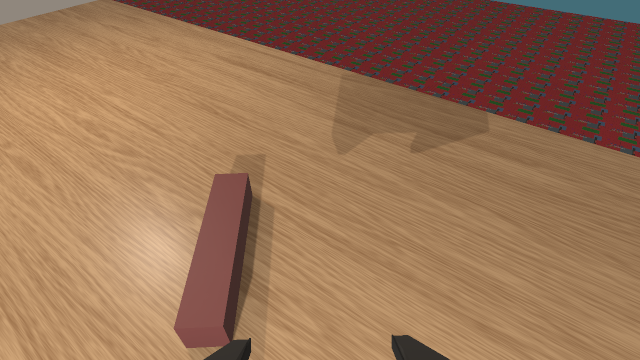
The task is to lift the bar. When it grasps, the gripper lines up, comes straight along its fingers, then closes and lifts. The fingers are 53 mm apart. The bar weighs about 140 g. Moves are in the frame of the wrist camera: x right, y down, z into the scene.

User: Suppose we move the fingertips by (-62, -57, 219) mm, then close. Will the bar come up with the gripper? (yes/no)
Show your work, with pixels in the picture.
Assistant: Open fingertips: (232, 185) and (285, 183)
Their height above the table: 20 mm
Way in: a finger hits the bar at (227, 188).
Answer: no
